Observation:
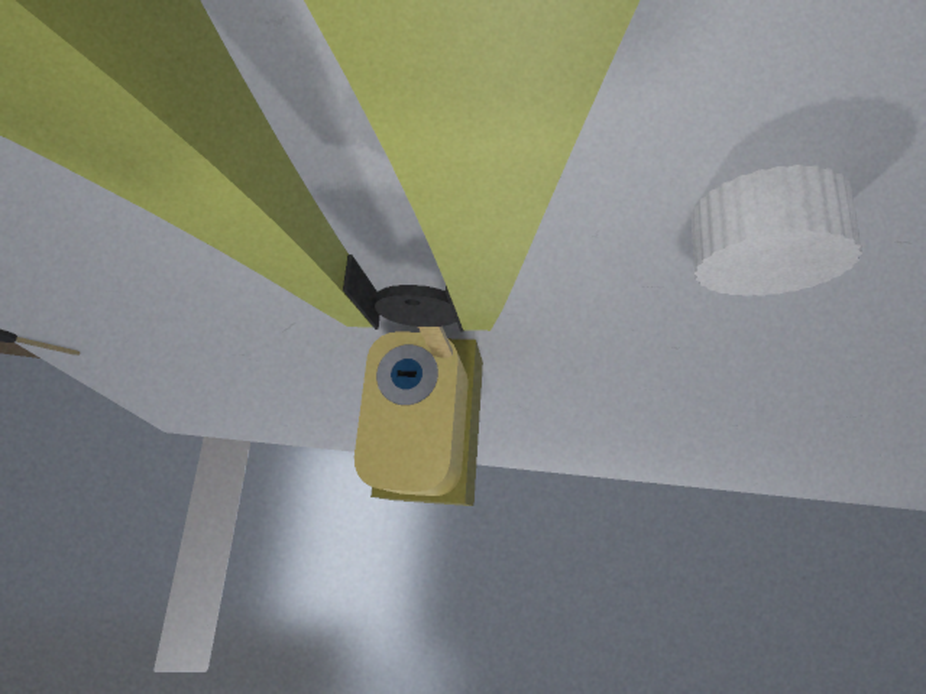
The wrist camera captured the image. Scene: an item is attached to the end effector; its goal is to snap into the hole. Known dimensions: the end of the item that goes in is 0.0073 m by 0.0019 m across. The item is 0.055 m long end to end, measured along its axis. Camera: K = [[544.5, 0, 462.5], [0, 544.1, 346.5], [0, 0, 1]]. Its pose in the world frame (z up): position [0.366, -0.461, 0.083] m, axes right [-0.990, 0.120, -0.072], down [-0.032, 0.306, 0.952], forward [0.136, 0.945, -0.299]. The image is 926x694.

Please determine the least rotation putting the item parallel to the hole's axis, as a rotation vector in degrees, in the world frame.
[0, 0, 0]
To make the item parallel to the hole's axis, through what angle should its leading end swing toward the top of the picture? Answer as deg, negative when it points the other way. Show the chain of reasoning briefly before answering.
Leading end at (443, 355)
50 mm back along its center line: (413, 298)
If it were straight, that would be at (414, 299)
The difference has a component of 0.9 px toward the top of the picture
At about 3.55 px/mm, that's 0.9 / 3.55 = 0.3 mm
Its back end leans asin(0.3 / 50) = 0° that way
So: 0
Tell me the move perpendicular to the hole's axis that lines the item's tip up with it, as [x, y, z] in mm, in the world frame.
[20.6, 0.0, -1.3]
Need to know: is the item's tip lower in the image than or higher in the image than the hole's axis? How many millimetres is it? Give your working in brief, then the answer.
Leading end at (443, 355), hole at (406, 373)
Gap along the axis ≈ 32.9 mm
Pushed straight in, it lands at (456, 379)
Its miss has a component of 6.7 px toward the bottom of the picture
Scale that way ≈ 2.38 px/mm
Offset = 6.7 / 2.38 = 2.8 mm
So: lower, 2.8 mm
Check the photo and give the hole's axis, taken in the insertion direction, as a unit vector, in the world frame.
[0.00, 1.00, 0.00]
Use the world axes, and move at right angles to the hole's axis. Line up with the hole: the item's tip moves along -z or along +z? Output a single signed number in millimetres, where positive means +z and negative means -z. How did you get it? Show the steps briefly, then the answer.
Move right ≈ -20.4 mm, along [-1.00, 0.00, -0.07]
Move toward the bottom of the picture ≈ -2.8 mm, along [-0.07, 0.00, 1.00]
z: -20.4 × -0.07 + -2.8 × 1.0 = -1.4 mm
So: -1.4
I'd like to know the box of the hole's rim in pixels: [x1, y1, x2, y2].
[396, 370, 416, 377]
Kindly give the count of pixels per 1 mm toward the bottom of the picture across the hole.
2.4
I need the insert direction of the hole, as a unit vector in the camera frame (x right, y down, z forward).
[0.12, 0.31, 0.94]
